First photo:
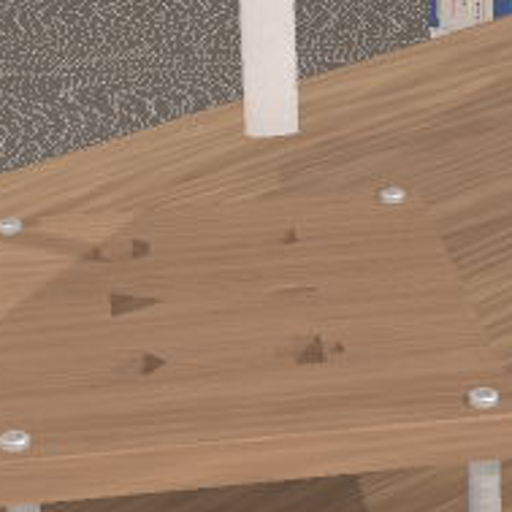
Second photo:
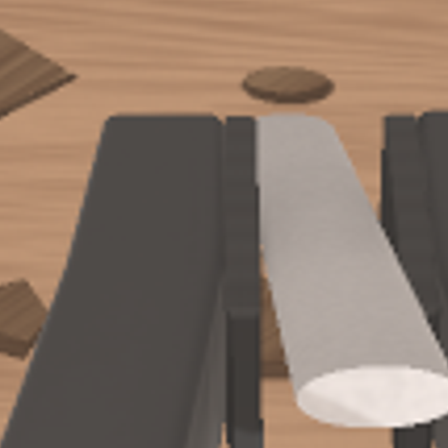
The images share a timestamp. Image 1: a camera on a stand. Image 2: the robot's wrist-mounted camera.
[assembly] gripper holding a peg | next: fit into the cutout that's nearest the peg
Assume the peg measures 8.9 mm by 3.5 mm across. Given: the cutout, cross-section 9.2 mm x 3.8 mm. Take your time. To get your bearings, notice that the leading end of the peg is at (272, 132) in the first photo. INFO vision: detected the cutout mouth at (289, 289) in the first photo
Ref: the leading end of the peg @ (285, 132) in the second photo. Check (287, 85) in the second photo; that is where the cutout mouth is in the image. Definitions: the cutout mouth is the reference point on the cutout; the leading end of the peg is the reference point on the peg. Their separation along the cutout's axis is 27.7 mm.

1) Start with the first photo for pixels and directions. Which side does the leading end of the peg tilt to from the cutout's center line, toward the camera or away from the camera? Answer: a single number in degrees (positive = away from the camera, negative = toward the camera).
0
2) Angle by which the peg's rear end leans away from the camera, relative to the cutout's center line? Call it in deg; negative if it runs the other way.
0
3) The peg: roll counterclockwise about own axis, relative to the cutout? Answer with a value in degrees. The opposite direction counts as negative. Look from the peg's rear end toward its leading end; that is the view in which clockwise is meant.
3
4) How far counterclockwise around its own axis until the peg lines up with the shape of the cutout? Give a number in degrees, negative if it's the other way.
-3
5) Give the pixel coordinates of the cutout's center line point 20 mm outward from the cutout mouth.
(283, 177)
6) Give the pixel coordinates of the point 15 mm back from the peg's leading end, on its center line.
(268, 42)
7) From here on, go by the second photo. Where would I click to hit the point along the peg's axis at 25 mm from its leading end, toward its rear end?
(305, 189)
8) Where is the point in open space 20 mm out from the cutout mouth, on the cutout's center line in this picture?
(296, 119)
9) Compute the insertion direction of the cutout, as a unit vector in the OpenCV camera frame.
[-0.01, -0.19, 0.98]
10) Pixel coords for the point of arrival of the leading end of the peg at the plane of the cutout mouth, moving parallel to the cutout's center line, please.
(273, 84)
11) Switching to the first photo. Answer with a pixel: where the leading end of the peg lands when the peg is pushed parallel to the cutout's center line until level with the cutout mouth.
(281, 290)
